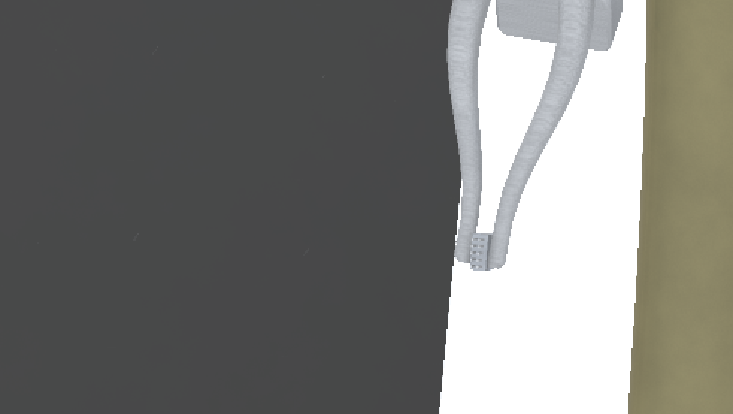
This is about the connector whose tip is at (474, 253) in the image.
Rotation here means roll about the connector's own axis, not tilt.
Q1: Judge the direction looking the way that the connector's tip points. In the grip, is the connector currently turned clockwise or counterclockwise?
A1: clockwise
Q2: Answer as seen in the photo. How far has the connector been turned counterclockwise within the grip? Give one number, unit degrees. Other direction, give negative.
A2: 5
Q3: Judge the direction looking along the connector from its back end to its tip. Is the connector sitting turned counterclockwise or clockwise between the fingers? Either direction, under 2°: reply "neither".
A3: clockwise
